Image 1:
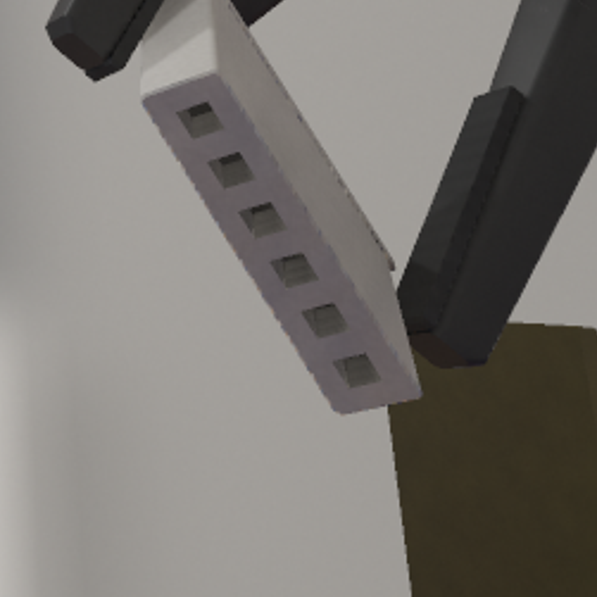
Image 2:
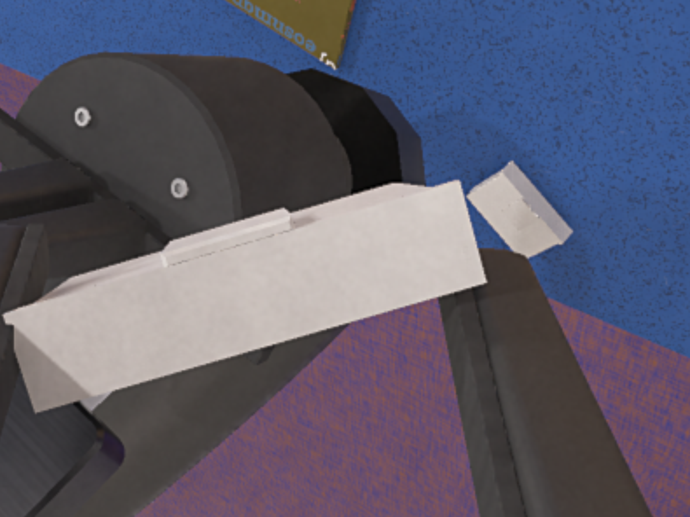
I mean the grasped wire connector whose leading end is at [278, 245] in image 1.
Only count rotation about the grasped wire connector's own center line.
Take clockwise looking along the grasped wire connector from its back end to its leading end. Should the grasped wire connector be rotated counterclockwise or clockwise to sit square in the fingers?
Clockwise
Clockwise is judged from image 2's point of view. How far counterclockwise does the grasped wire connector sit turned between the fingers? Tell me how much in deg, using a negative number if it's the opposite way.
+19
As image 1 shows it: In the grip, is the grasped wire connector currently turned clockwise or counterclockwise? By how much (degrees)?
Clockwise, 19 degrees
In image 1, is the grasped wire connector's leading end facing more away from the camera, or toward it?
Toward
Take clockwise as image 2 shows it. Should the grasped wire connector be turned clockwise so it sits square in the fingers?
Yes
